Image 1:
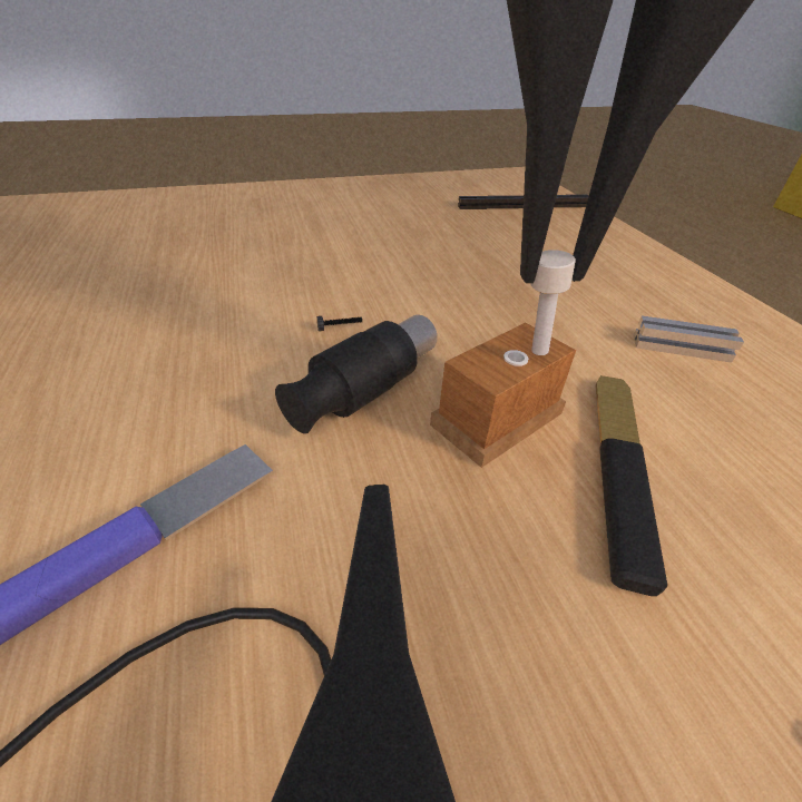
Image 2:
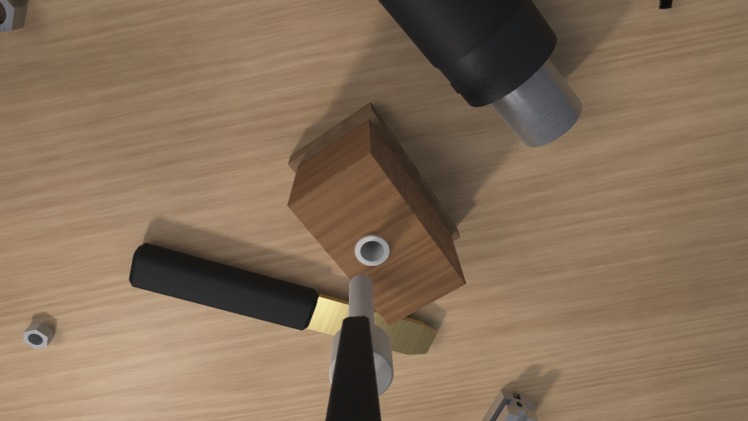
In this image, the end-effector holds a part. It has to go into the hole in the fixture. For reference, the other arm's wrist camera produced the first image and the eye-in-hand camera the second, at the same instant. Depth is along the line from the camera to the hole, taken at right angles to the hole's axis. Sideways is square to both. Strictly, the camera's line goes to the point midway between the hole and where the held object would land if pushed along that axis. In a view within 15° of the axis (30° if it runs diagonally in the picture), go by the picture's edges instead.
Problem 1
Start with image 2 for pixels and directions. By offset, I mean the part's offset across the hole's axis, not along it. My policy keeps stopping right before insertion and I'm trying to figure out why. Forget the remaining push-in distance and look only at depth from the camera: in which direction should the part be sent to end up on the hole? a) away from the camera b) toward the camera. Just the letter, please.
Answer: b
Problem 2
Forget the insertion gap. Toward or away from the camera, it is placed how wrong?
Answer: Too far away from the camera
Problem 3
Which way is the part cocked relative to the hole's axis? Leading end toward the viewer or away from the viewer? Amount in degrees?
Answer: 6° away
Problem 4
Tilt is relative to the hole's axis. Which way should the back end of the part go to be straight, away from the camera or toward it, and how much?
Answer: Away from the camera, 6 degrees.
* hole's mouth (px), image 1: (516, 357)
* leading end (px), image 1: (540, 350)
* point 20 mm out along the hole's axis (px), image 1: (525, 319)
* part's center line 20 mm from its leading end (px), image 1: (546, 311)
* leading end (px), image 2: (361, 284)
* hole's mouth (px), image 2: (372, 251)
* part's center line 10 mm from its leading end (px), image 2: (361, 301)
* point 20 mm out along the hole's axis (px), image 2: (373, 288)
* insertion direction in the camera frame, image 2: [-0.02, -0.46, 0.89]
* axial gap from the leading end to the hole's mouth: 5.9 mm
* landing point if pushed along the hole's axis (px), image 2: (361, 274)
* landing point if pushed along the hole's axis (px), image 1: (537, 361)
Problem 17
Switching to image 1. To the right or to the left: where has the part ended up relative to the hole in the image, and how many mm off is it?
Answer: To the right, 9.4 mm
